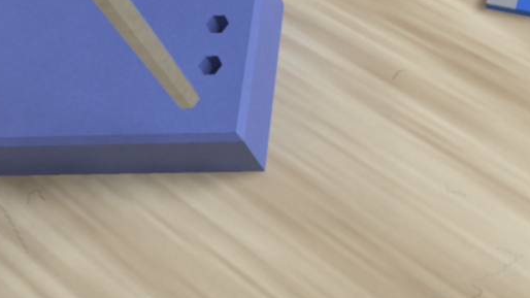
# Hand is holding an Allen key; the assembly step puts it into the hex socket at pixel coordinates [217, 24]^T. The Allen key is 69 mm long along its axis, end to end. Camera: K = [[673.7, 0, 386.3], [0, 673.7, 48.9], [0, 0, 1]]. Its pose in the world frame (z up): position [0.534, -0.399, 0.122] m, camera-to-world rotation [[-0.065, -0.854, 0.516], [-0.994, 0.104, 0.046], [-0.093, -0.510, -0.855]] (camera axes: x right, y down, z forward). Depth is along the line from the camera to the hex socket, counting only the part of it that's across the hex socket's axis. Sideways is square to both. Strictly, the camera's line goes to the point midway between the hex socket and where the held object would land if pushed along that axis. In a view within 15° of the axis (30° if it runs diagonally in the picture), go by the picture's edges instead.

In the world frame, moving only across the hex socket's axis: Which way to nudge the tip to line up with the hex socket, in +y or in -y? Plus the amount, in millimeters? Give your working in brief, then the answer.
Move right ≈ 11.1 mm, along [0.52, -0.86, 0.00]
Move away from the camera ≈ 20.6 mm, along [0.86, 0.52, 0.00]
y: 11.1 × -0.86 + 20.6 × 0.52 = 1.2 mm
So: +y, 1.2 mm

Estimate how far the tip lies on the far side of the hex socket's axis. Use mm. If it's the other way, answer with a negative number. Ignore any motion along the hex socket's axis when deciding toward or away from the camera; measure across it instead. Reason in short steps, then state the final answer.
Tip at x=188, y=99, hex socket at x=217, y=24
Gap along the axis ≈ 13.7 mm
Pushed straight in, it lands at x=215, y=134
Its miss has a component of 92.7 px toward the camera
Scale that way ≈ 4.5 px/mm
Offset = 92.7 / 4.5 = 20.6 mm
So: -20.6

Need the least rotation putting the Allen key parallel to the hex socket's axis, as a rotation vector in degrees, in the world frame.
[0, 0, 0]

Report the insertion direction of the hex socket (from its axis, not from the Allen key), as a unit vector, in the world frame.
[0.00, 0.00, -1.00]

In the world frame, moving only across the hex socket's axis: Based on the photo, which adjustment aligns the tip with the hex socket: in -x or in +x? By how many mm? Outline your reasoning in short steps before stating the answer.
Move right ≈ 11.1 mm, along [0.52, -0.86, 0.00]
Move away from the camera ≈ 20.6 mm, along [0.86, 0.52, 0.00]
x: 11.1 × 0.52 + 20.6 × 0.86 = 23.5 mm
So: +x, 23.5 mm

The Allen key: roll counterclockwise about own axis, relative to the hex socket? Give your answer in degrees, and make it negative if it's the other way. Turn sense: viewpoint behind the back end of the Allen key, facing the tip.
0
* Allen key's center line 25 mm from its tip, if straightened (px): x=120, y=11
